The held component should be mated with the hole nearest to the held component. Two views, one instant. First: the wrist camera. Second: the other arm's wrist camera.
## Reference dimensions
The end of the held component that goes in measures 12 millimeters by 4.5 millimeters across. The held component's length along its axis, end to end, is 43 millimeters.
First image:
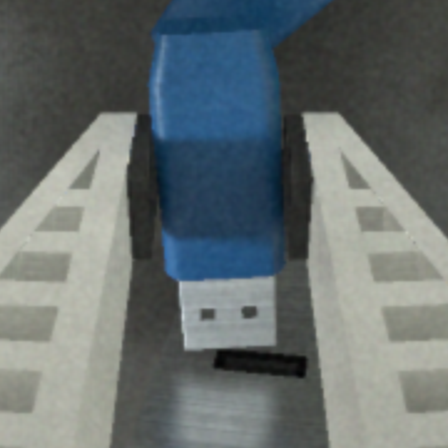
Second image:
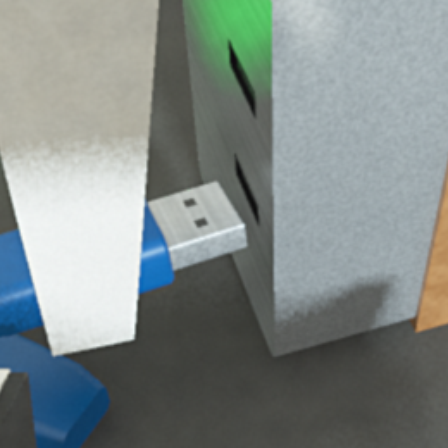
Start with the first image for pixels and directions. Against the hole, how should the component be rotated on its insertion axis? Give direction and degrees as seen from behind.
Clockwise 9°

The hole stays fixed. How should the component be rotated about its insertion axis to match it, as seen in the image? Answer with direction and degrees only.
clockwise 9 degrees

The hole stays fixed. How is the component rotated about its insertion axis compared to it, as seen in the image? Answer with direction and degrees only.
counterclockwise 9 degrees

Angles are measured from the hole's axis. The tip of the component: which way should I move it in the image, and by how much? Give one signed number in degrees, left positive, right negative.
4°

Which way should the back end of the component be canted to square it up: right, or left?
It should be canted right.

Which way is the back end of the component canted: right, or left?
It's canted left.

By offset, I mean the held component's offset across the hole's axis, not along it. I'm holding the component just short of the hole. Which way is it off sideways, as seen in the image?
Left.

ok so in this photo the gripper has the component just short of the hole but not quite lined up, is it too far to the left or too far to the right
too far to the left

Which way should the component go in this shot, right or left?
It should go right.
